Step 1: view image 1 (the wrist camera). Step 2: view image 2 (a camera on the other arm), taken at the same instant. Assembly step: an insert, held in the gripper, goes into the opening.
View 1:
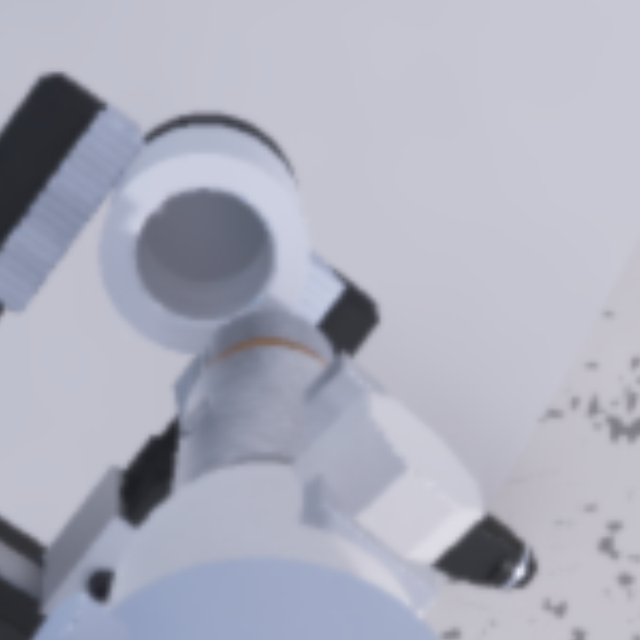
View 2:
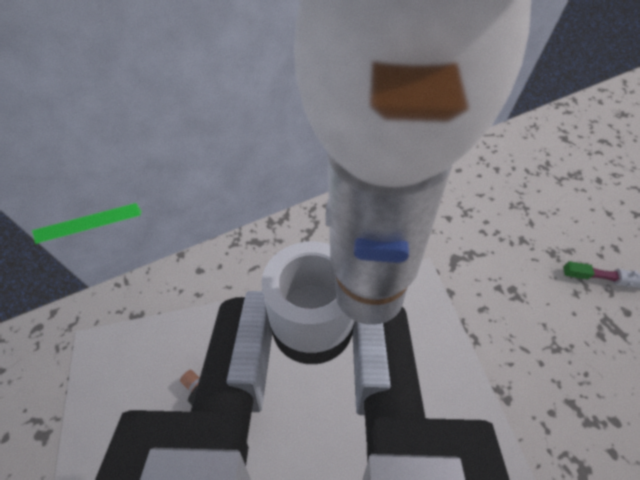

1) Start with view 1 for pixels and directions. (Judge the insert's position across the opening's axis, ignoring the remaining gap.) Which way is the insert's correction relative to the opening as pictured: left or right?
Left

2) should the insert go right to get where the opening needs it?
no

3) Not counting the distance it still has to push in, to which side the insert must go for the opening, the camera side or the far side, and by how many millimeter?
To the camera side, 12.8 mm.

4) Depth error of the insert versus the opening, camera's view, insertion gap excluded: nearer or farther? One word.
farther

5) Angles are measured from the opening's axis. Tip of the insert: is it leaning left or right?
Right.

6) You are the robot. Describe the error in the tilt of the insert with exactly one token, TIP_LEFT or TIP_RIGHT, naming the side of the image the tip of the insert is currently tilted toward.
TIP_RIGHT
